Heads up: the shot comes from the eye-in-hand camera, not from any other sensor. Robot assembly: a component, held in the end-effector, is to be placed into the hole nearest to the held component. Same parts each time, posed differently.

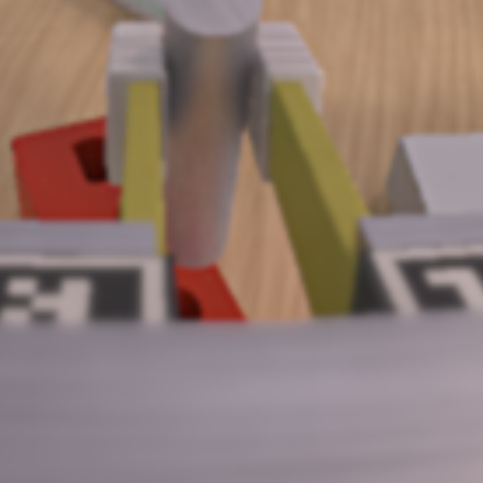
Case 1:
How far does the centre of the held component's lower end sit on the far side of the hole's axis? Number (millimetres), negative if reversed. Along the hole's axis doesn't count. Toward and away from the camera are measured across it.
7.7

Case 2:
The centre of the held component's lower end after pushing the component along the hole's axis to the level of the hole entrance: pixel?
(189,285)

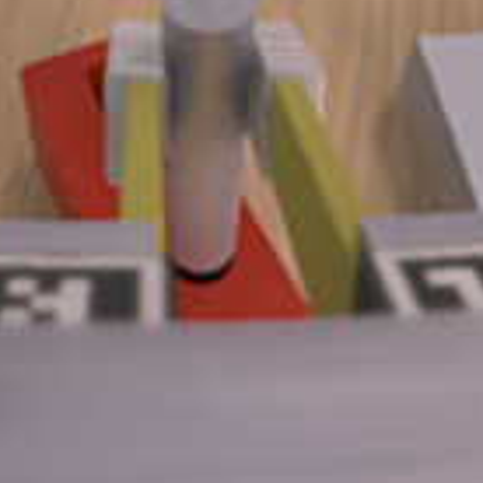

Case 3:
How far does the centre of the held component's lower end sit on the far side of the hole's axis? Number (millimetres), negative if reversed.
0.1

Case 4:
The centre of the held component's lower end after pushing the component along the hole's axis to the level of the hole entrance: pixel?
(200,254)

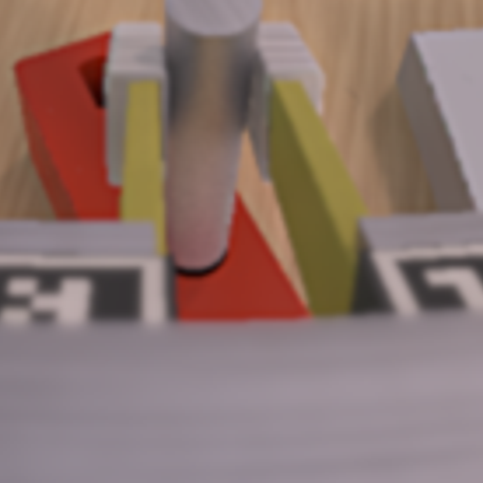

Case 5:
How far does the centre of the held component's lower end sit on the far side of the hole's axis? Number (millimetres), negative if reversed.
0.0

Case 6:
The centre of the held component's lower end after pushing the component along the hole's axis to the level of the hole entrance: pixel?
(193,247)

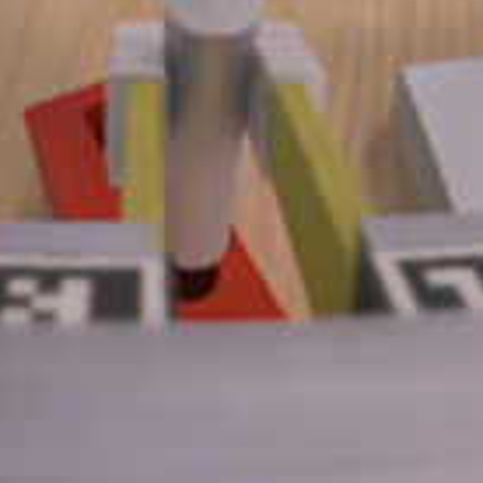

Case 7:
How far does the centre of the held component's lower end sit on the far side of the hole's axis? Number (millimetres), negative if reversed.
-2.6

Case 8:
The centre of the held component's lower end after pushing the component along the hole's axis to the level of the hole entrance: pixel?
(194,284)

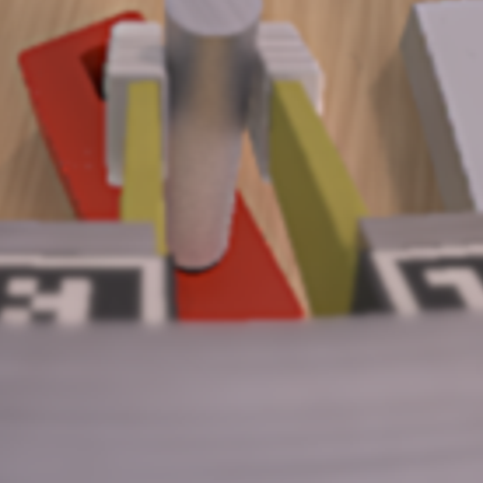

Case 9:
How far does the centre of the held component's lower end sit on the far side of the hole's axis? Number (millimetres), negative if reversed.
-3.5

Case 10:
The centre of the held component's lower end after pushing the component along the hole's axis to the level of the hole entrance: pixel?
(193,258)

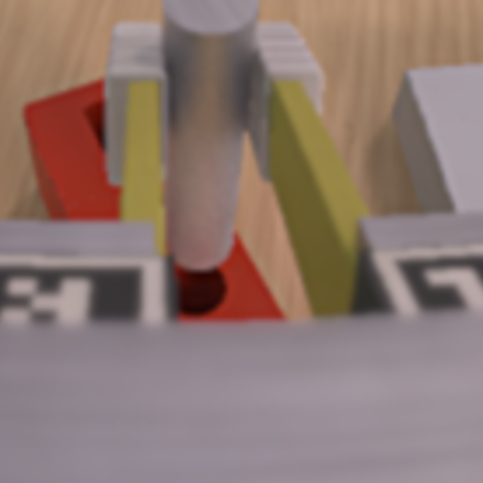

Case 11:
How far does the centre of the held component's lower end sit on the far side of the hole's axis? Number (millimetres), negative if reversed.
2.2

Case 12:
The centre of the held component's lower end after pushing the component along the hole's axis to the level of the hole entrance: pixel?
(195,278)

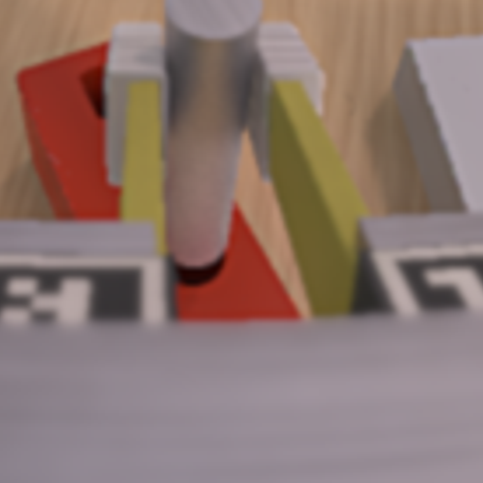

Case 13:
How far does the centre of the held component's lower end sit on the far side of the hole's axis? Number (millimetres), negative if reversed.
0.1

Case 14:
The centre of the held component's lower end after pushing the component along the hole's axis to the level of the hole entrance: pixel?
(191,256)
